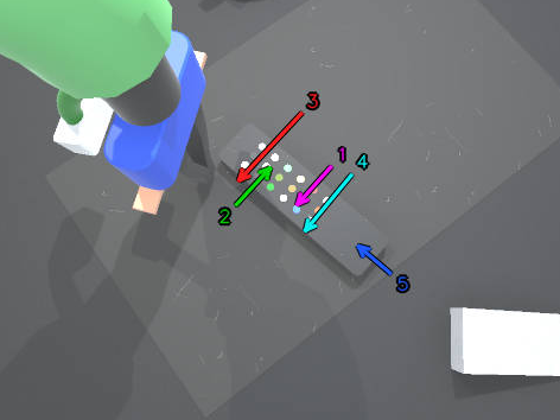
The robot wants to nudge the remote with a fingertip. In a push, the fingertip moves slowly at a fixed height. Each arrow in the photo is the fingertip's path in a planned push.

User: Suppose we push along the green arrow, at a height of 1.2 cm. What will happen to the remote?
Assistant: It slides, and turns clockwise by about 20° (seen from above).
